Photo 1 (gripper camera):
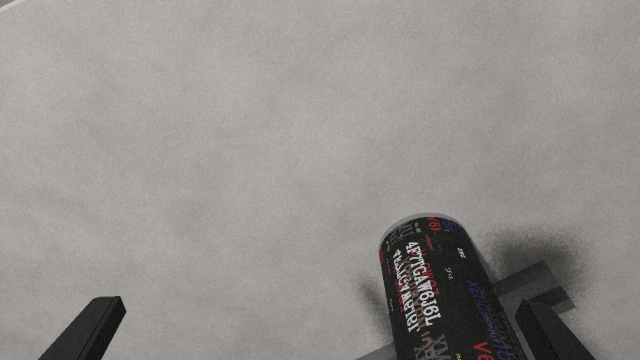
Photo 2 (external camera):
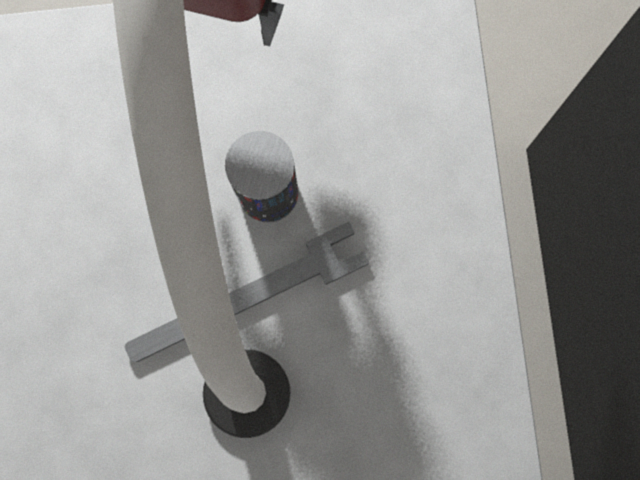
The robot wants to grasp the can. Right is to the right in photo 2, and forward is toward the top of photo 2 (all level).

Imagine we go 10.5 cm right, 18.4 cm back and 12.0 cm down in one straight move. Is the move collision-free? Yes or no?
No
